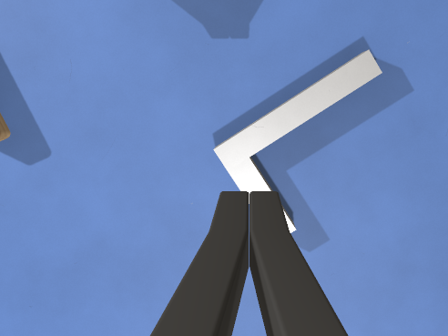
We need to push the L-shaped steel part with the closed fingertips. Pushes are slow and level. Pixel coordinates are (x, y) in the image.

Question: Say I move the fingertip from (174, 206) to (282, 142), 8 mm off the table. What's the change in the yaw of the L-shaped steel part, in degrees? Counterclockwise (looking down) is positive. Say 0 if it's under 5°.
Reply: 0
